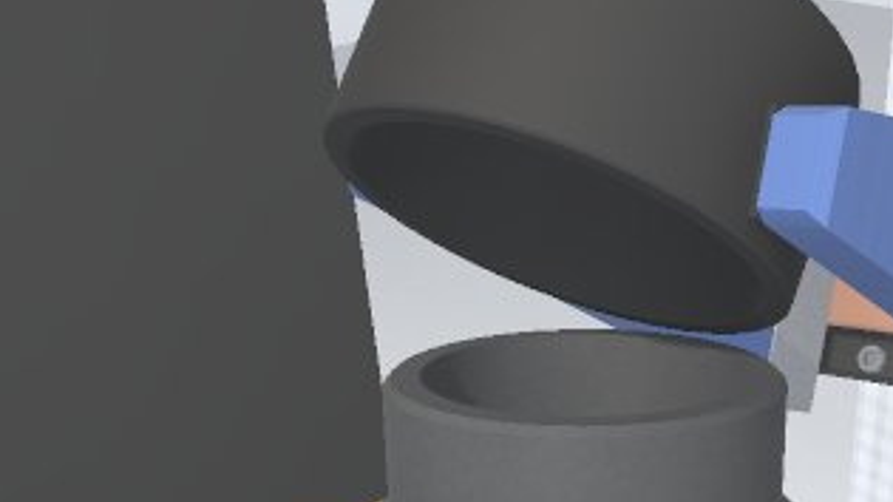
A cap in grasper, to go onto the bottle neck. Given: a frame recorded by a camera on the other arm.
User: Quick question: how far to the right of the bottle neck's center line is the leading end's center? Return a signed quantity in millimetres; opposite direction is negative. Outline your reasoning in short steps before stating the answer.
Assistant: Leading end at [555, 237], bottle neck at [585, 369]
Gap along the axis ≈ 13.9 mm
Pushed straight on, it lands at [557, 378]
Its miss has a component of 27.6 px to the left
Scale that way ≈ 10.02 px/mm
Offset = 27.6 / 10.02 = 2.8 mm
Answer: -2.8
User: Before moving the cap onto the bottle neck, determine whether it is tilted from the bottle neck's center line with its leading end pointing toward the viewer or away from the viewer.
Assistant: toward
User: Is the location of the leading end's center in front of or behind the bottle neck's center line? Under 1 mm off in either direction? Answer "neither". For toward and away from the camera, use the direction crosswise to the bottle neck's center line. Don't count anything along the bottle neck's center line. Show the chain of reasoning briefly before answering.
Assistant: Leading end at [555, 237], bottle neck at [585, 369]
Gap along the axis ≈ 13.9 mm
Pushed straight on, it lands at [557, 378]
Its miss has a component of 8.9 px toward the viewer
Scale that way ≈ 2.5 px/mm
Offset = 8.9 / 2.5 = 3.6 mm
Answer: in front
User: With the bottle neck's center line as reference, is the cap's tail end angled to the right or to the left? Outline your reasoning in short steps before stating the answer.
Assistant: Leading end at [555, 237]
20 mm back along its center line: [625, 50]
If it were straight, that would be at [552, 12]
The difference has a component of 74.3 px to the right
At about 10.72 px/mm, that's 74.3 / 10.72 = 6.9 mm
Its tail end leans asin(6.9 / 20) = 20° that way, so its leading end points to the left
Answer: right
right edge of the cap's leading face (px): [786, 318]
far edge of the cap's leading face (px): [528, 288]
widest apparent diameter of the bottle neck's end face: 389 px
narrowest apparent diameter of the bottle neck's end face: 97 px
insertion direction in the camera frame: [0.00, 0.95, 0.30]
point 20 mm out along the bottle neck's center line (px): [584, 167]
